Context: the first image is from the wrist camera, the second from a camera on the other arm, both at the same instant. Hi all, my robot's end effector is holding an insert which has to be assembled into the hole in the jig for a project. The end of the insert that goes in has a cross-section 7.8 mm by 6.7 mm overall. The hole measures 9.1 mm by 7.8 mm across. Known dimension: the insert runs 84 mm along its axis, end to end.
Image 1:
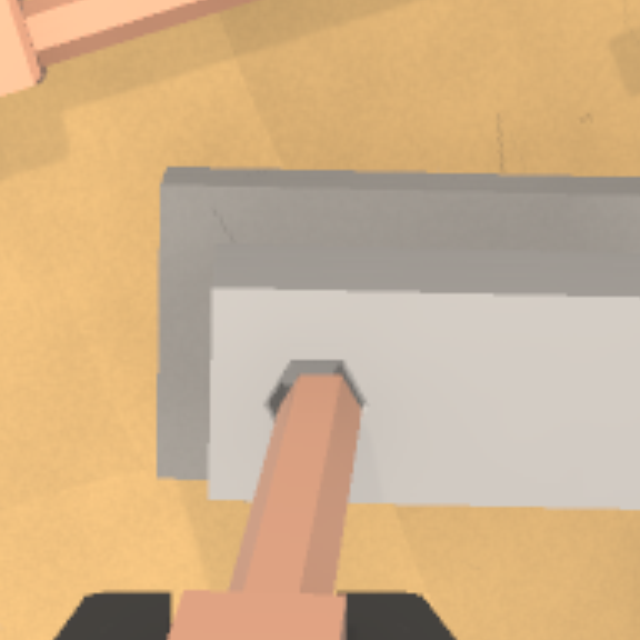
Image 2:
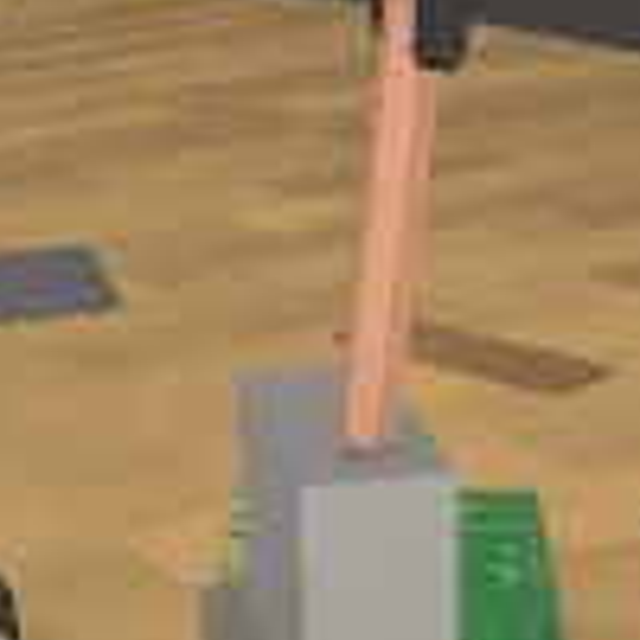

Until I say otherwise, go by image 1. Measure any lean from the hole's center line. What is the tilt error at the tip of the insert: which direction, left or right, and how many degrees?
Right, 6°

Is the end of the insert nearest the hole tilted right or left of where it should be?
right

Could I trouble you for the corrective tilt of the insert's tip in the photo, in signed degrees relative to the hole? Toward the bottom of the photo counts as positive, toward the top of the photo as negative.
+6°
